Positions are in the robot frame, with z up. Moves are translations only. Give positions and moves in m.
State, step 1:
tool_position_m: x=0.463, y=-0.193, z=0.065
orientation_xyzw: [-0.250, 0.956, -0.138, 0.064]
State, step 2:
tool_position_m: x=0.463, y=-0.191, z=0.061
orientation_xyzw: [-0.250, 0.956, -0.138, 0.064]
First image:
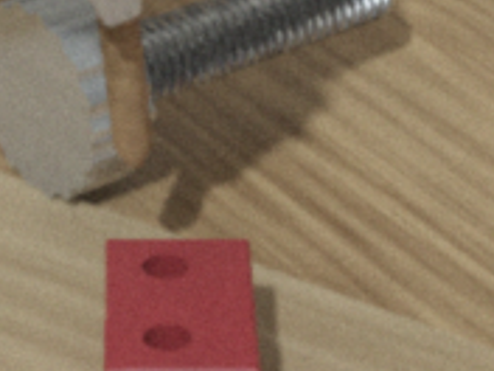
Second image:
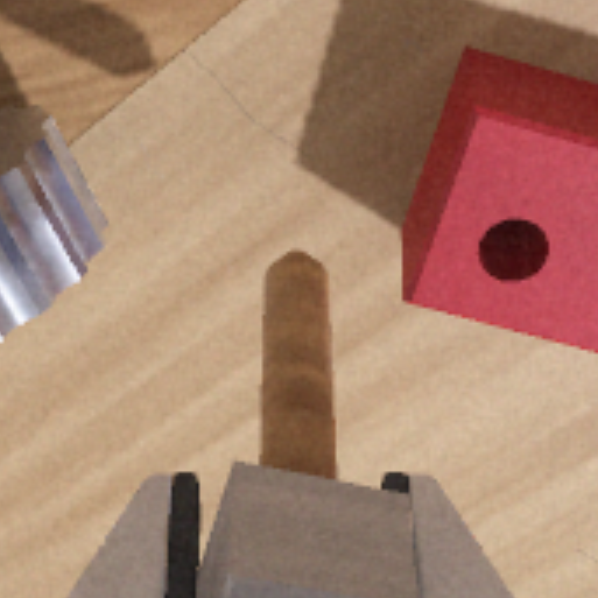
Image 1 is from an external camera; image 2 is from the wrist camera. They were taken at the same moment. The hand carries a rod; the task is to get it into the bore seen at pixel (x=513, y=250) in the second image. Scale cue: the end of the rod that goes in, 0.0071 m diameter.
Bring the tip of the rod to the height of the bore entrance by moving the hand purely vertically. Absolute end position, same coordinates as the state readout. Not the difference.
x=0.463, y=-0.191, z=0.055
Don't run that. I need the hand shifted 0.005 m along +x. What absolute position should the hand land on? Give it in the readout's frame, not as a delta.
x=0.468, y=-0.191, z=0.061
